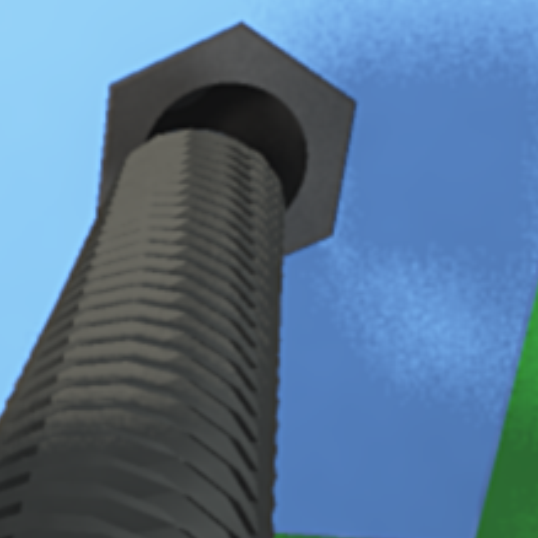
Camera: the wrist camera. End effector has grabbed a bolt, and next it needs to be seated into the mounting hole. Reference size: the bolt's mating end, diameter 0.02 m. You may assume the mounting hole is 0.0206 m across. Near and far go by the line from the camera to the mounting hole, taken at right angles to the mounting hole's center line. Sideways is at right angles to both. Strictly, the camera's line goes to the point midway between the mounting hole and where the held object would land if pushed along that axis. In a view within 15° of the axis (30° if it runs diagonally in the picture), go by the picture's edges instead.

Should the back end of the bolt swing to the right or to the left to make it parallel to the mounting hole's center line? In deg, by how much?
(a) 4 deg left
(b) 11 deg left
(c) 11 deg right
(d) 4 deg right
c

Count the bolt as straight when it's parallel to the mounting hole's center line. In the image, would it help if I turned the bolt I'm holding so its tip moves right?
No

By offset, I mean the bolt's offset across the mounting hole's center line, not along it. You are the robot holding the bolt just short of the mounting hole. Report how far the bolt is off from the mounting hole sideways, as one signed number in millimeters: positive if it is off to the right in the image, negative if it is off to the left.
-5 mm

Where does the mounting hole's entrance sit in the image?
(224, 163)

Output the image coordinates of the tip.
(194, 210)

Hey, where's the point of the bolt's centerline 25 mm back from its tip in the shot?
(173, 297)

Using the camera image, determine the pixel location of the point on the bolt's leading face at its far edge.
(226, 280)

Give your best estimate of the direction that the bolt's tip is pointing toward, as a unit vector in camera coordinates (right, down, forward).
[0.25, -0.35, 0.90]

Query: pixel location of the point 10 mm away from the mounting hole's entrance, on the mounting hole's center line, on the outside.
(237, 188)

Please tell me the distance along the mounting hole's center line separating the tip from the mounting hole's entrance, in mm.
16

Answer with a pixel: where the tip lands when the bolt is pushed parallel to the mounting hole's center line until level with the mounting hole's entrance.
(177, 168)

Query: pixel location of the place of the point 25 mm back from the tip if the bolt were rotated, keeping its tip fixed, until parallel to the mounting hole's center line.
(231, 298)
